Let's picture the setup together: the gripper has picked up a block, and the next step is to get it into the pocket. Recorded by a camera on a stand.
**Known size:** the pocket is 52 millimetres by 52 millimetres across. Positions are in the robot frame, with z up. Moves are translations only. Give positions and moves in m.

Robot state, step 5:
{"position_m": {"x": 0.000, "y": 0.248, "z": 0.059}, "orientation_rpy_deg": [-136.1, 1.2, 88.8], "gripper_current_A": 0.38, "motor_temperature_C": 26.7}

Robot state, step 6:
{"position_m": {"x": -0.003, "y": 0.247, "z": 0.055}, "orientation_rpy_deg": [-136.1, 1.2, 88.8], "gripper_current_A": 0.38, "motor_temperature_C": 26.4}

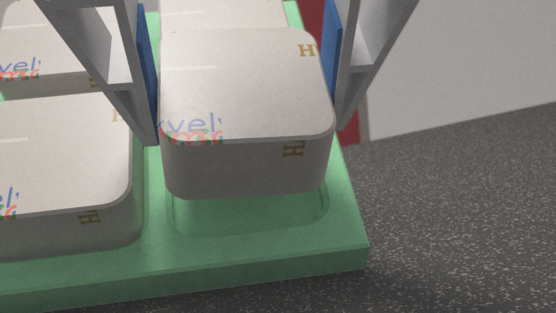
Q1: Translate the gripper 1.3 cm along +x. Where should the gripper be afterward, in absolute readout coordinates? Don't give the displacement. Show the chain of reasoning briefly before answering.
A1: Now at {"x": -0.003, "y": 0.247, "z": 0.055}
Move by {"x": 0.013, "y": 0.000, "z": 0.000}
x: -0.003 + 0.013 = 0.010
y: 0.247 + 0.000 = 0.247
z: 0.055 + 0.000 = 0.055
Final answer: {"x": 0.010, "y": 0.247, "z": 0.055}
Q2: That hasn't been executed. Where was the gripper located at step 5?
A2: {"x": 0.000, "y": 0.248, "z": 0.059}
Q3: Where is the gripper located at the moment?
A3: {"x": -0.003, "y": 0.247, "z": 0.055}
